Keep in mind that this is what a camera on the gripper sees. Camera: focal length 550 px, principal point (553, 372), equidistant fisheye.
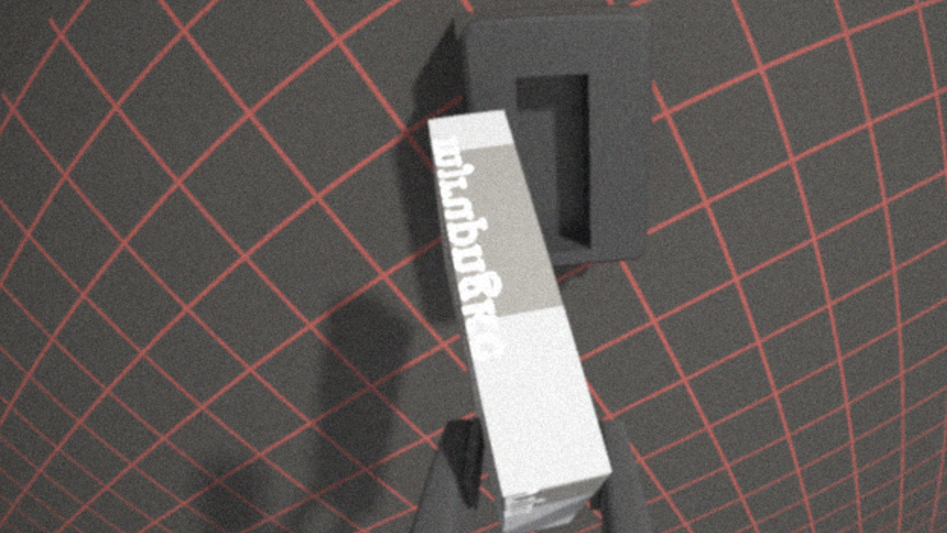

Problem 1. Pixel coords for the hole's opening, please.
(556, 168)
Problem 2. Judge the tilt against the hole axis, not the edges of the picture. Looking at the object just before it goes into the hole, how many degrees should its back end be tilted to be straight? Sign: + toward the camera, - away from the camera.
+28°
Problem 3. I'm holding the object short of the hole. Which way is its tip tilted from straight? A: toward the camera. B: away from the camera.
A
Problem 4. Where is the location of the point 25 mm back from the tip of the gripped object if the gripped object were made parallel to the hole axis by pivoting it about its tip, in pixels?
(469, 234)
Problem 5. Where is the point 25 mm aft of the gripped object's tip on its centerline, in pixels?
(487, 273)
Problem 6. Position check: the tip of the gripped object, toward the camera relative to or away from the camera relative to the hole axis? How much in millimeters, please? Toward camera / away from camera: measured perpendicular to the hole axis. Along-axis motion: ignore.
Toward, 7 mm
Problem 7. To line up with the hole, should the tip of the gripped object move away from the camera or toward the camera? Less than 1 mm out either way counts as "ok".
Away
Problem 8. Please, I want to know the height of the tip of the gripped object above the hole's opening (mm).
25 mm
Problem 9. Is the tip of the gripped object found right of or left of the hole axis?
Left
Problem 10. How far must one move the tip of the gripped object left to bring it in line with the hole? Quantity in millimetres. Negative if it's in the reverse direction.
-25
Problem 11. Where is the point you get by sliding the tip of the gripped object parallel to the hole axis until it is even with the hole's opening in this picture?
(469, 164)
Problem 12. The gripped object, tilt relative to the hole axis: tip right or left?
Left
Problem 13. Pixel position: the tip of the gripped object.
(469, 193)
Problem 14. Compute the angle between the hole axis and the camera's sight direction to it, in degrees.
20°
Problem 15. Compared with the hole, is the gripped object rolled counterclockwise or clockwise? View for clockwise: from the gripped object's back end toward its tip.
Clockwise
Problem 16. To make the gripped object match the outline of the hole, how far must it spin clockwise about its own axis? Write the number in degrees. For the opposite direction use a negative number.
-2
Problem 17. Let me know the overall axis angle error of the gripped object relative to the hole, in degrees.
28°
